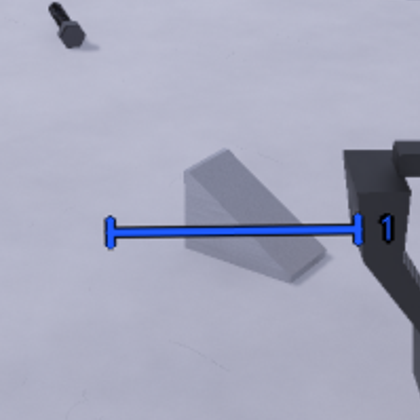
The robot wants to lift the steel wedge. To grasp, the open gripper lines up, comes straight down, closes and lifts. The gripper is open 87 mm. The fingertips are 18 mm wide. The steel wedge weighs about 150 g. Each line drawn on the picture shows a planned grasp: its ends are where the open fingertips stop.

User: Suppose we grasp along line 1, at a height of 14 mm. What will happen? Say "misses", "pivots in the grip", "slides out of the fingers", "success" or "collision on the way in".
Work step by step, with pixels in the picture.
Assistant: Open fingertips: (110, 232) and (358, 229)
Way in: clear.
The fingers overlap it by 13 mm from their tips.
They meet a corner or a slope.
That's too steep for friction to hold.
Answer: slides out of the fingers
